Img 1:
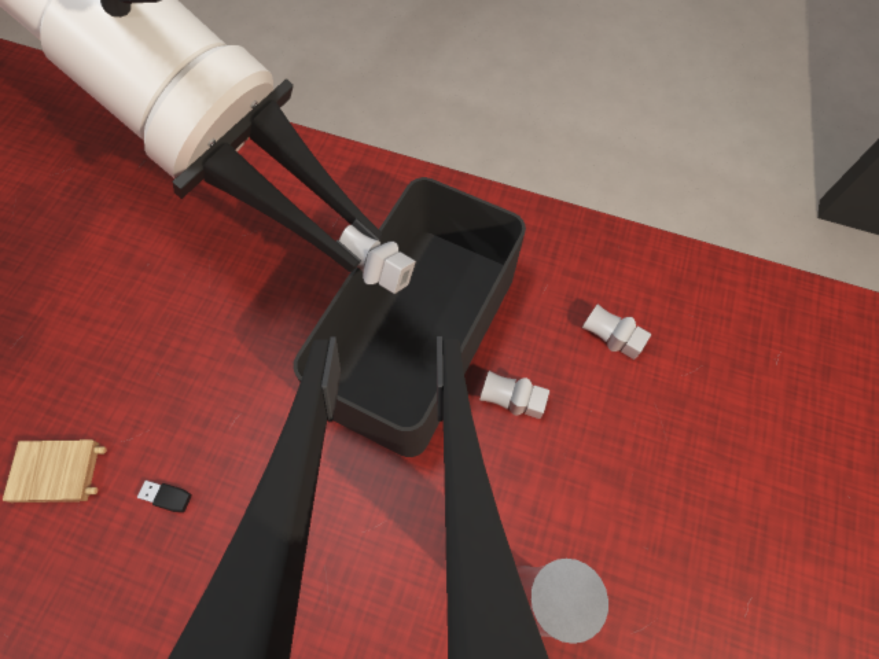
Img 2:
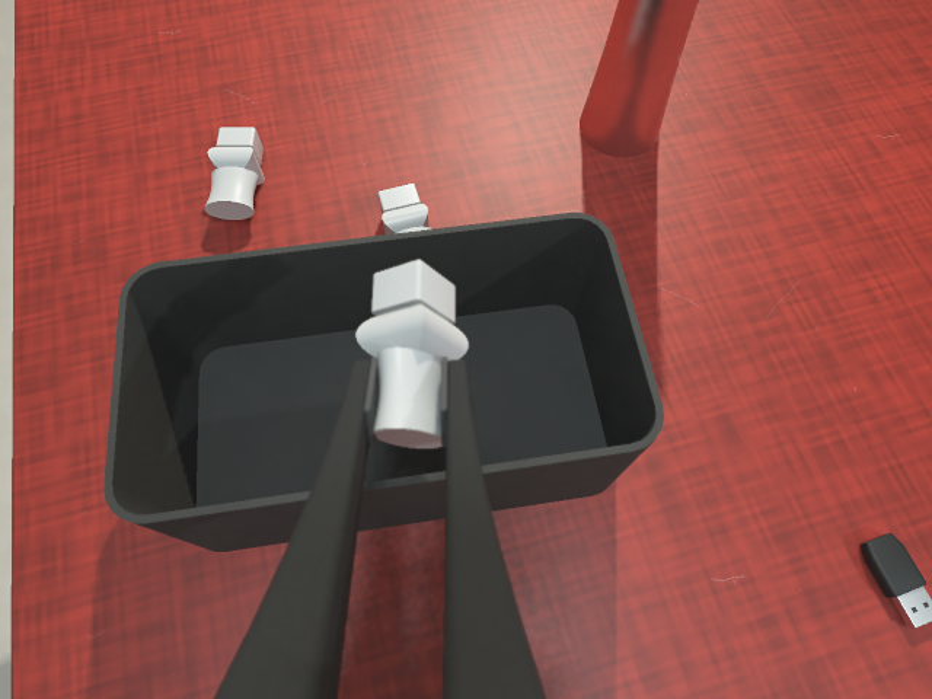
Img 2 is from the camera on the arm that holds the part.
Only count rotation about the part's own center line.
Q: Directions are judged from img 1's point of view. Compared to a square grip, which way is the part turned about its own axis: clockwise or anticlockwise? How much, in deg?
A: Clockwise, 31 deg

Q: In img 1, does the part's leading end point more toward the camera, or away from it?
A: Toward
